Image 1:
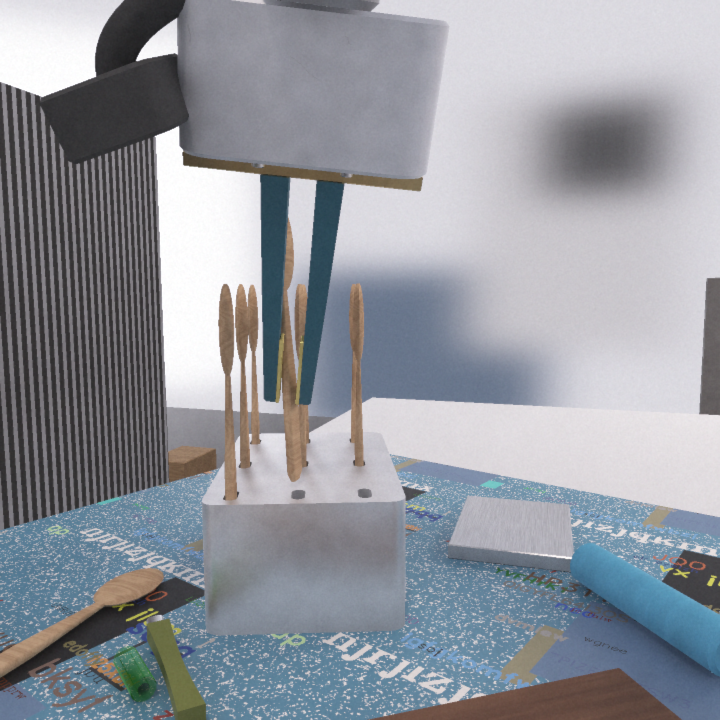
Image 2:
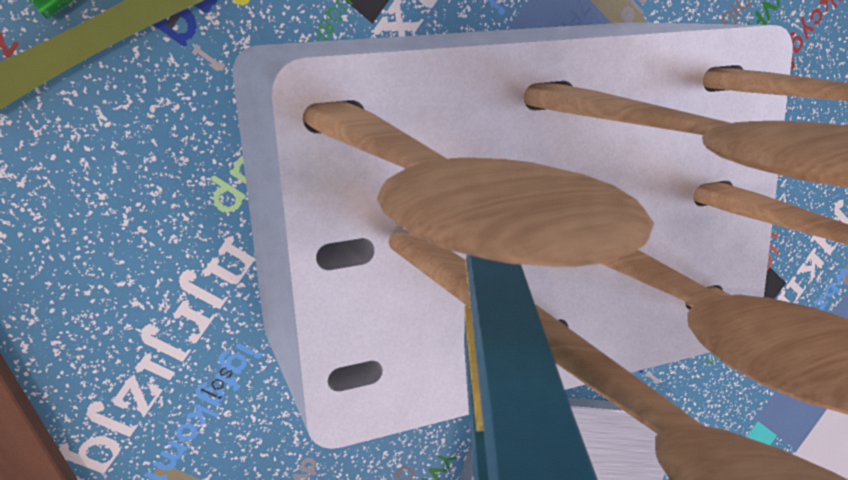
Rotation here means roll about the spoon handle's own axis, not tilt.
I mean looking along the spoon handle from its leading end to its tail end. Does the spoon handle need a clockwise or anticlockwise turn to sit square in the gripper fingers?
Clockwise
